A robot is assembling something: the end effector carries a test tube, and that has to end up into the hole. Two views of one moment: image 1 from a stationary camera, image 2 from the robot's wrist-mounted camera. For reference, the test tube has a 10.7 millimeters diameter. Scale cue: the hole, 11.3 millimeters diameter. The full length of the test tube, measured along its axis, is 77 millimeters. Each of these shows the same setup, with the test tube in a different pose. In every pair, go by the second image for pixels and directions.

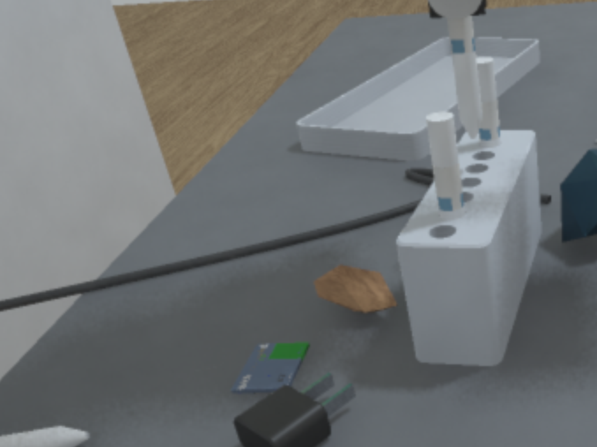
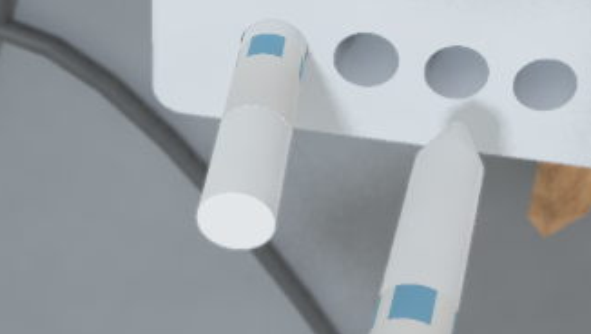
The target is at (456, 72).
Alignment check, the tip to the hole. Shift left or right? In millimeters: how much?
left, 0.1 mm
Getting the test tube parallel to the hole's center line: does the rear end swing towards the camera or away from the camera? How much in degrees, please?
towards, 1.1°
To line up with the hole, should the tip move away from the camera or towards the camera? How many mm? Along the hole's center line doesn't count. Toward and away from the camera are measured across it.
0.0 mm
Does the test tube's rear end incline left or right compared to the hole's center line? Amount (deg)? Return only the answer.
left, 8.7°
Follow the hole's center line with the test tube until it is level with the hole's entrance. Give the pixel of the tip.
(456, 72)
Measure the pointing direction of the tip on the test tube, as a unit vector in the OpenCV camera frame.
[0.15, -0.65, 0.74]

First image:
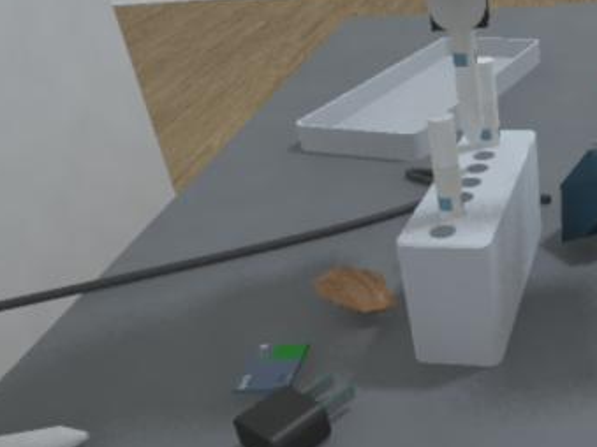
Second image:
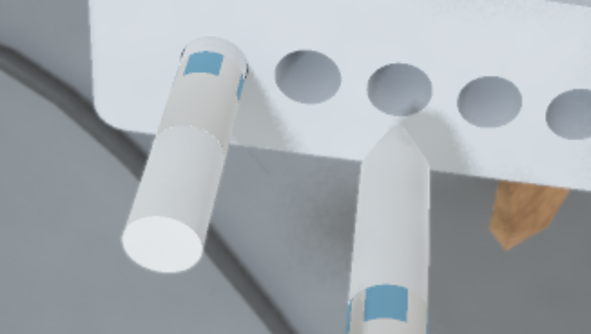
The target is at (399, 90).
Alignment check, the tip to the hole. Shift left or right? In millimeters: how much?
0.0 mm
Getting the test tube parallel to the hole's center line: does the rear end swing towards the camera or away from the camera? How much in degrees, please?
0.0°
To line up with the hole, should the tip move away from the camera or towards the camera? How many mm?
0.0 mm
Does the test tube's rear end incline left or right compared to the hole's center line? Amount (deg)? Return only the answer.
0.0°
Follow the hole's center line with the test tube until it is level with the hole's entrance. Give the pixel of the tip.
(399, 90)
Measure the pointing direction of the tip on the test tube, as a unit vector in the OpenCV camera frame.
[0.00, -0.64, 0.77]

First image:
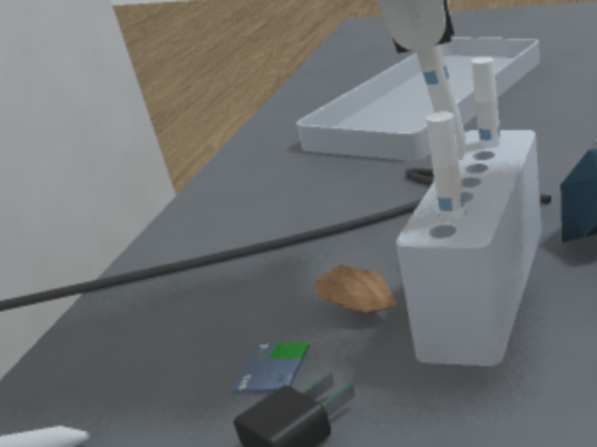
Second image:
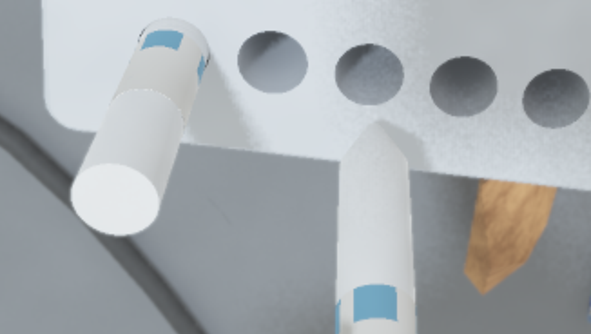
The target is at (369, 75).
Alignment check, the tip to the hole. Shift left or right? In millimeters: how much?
left, 0.9 mm
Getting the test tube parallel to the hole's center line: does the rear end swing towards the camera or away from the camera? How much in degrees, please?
towards, 8.9°
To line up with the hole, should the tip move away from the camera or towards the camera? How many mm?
towards, 7.0 mm
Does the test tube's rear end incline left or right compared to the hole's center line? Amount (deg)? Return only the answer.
right, 1.2°
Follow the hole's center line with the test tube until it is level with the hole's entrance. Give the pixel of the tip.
(373, 113)
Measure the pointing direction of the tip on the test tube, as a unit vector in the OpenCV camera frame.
[-0.06, -0.65, 0.76]
